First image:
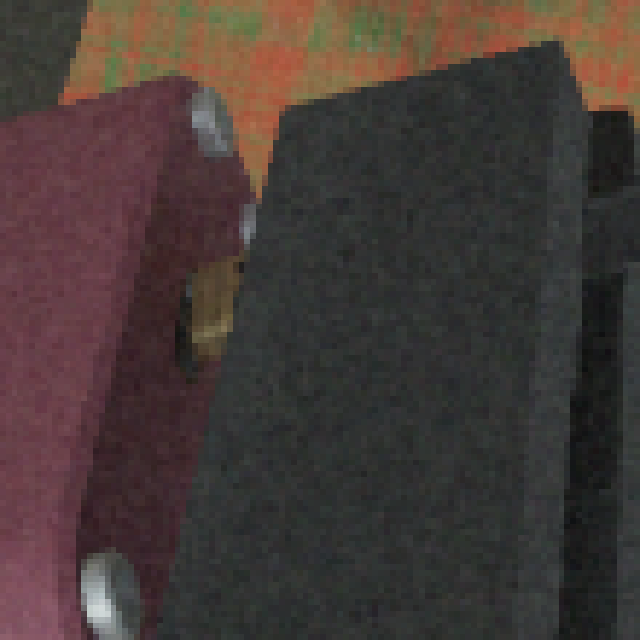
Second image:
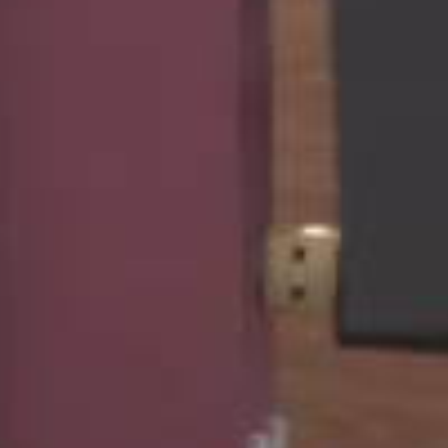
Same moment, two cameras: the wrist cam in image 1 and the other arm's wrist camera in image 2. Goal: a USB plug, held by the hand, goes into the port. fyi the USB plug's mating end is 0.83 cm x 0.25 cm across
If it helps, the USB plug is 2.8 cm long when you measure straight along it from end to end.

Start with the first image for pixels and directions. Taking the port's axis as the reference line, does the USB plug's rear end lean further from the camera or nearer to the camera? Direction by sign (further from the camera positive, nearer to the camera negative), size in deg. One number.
2
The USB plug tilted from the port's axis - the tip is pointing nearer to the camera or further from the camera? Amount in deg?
Nearer, 2°
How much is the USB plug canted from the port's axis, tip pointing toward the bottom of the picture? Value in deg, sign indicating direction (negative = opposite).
2
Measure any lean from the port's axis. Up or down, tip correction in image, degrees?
Up 2°
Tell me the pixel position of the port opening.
(191, 326)
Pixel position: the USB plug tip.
(197, 314)
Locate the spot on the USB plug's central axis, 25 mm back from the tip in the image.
(592, 191)
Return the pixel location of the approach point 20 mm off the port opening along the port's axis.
(509, 241)
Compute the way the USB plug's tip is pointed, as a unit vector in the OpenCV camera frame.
[-0.95, 0.30, 0.06]
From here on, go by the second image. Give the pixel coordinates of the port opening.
(260, 261)
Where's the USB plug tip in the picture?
(265, 270)
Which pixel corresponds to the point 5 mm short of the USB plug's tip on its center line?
(318, 273)
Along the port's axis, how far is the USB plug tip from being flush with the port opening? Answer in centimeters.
0.04 cm
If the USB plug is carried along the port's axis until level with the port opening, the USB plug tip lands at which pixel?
(261, 270)
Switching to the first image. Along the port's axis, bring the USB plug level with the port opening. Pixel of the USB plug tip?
(191, 316)
